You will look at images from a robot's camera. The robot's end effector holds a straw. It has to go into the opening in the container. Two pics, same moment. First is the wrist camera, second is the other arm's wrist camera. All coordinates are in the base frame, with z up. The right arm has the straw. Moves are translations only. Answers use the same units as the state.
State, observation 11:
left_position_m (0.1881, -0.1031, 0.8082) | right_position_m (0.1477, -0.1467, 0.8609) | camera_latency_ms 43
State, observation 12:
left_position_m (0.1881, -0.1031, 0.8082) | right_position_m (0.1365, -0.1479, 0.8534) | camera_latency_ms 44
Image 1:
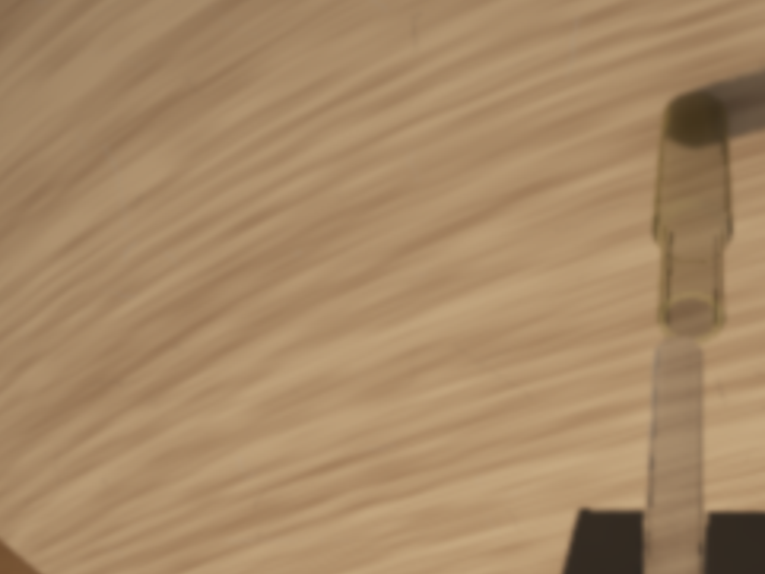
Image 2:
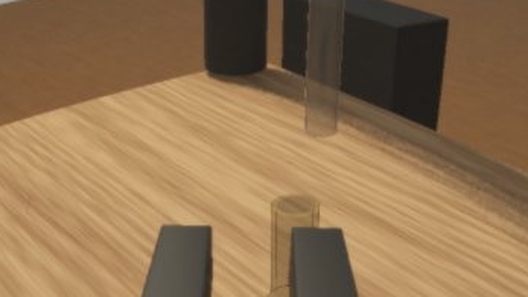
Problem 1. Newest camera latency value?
44 ms

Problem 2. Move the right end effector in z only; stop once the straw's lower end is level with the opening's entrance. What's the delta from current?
(0.0000, 0.0000, -0.0209)

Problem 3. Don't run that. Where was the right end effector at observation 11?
(0.1477, -0.1467, 0.8609)

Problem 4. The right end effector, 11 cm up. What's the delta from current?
(0.0000, 0.0000, 0.1100)
